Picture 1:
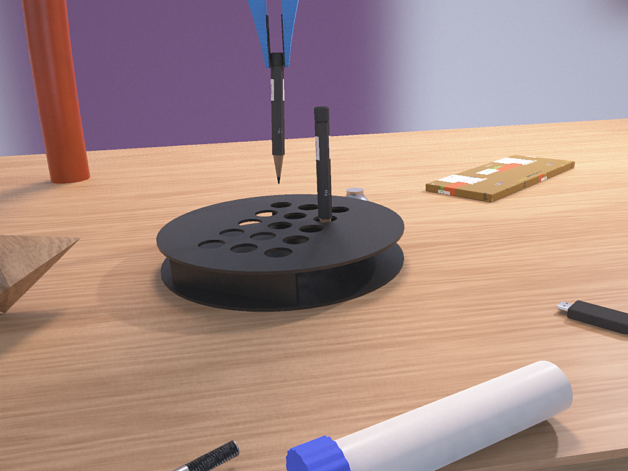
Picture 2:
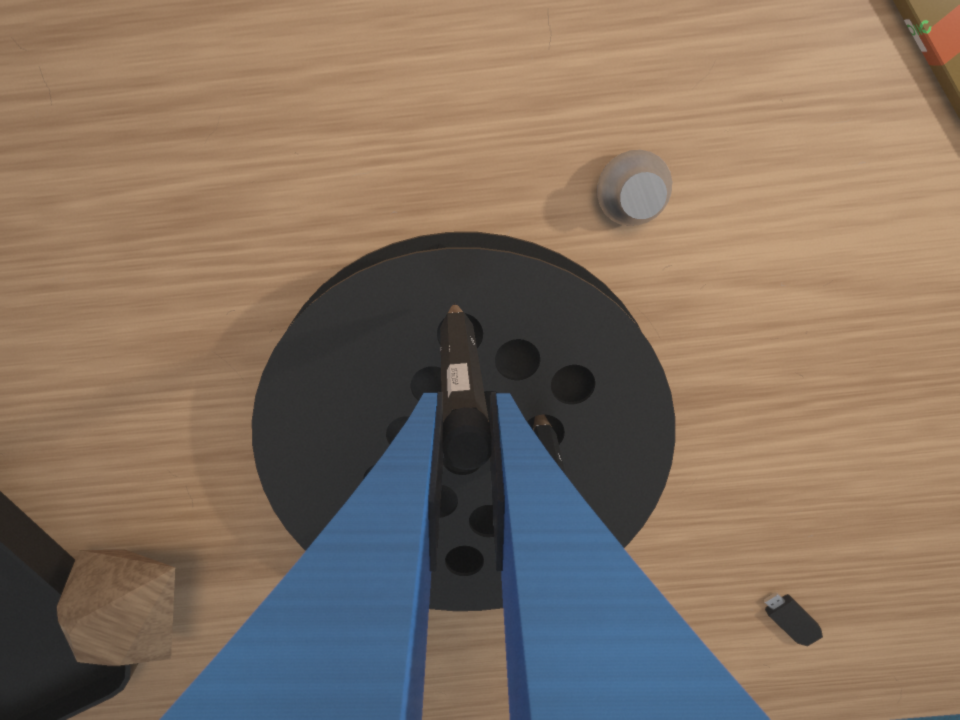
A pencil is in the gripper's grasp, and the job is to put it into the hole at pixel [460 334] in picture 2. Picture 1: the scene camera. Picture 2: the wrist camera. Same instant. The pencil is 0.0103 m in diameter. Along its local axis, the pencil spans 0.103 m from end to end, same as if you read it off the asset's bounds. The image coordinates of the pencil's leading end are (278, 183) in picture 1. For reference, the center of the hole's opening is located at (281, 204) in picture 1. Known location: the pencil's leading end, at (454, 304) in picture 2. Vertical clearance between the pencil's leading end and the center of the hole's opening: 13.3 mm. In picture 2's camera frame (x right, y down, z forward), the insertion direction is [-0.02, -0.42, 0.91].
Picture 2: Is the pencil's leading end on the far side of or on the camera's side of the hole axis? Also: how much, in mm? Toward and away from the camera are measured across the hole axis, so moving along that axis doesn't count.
16.8 mm to the camera's side
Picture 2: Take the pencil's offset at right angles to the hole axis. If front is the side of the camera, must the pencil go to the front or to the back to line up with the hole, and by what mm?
To the back, 16.8 mm.
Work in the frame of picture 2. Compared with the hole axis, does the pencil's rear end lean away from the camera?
no
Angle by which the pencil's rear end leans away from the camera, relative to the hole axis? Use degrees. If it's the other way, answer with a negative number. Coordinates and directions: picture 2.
-3.4
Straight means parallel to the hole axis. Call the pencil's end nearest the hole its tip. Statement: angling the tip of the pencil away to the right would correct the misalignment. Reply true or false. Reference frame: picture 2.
true
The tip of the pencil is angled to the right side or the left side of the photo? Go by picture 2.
It is angled to the left side.
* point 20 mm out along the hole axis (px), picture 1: (279, 180)
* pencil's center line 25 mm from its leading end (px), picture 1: (278, 153)
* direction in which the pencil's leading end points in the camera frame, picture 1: [0.00, 0.97, 0.26]
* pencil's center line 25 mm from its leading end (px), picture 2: (456, 327)
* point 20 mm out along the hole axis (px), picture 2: (459, 356)
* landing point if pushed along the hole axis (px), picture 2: (455, 291)
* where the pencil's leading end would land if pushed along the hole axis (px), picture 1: (279, 199)
